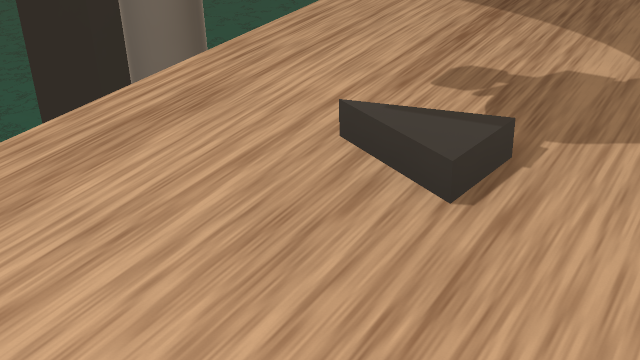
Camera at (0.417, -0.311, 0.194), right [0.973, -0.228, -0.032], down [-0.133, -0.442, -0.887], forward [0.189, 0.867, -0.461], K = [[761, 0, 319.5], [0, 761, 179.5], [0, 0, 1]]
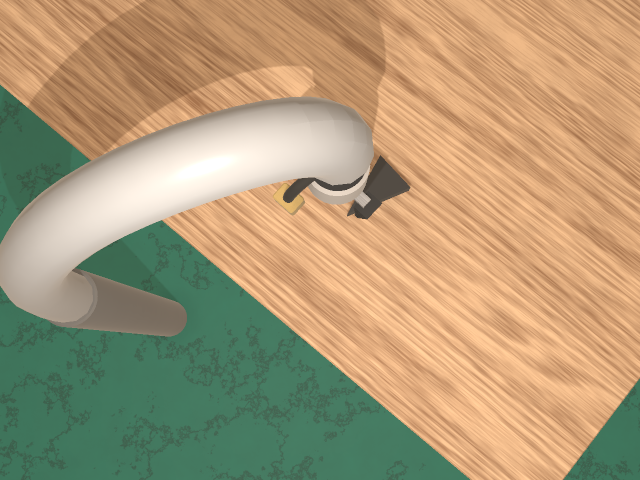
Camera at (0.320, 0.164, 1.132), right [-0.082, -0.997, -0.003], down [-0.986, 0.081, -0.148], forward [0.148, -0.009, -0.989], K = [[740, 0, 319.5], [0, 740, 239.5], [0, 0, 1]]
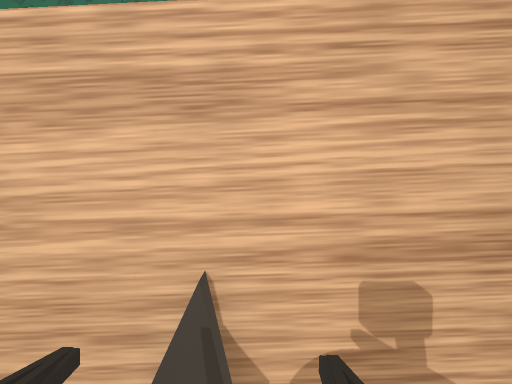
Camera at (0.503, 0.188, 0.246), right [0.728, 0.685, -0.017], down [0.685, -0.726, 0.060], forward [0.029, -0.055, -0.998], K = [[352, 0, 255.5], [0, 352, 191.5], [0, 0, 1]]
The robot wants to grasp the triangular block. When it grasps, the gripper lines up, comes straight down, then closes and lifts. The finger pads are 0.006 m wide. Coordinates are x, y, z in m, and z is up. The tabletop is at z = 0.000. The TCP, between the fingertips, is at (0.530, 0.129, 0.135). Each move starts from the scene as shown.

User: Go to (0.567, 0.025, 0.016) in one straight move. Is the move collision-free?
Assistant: No

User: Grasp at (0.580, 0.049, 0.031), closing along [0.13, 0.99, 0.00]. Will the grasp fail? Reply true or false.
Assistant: true

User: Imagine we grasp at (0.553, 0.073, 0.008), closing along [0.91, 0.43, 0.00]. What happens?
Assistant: It's held firmly, and lifts cleanly.

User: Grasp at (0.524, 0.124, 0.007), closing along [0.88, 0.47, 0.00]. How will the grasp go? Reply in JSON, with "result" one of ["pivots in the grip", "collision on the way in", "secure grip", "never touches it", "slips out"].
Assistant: {"result": "never touches it"}

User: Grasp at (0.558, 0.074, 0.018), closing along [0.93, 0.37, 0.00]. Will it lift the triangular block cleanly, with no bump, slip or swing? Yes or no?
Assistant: Yes

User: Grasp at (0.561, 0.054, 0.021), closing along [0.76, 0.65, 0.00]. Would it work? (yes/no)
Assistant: yes

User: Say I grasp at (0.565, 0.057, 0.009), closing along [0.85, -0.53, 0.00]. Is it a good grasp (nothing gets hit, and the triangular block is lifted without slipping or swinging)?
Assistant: No

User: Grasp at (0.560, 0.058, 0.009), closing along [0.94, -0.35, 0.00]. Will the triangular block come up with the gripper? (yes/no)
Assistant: no
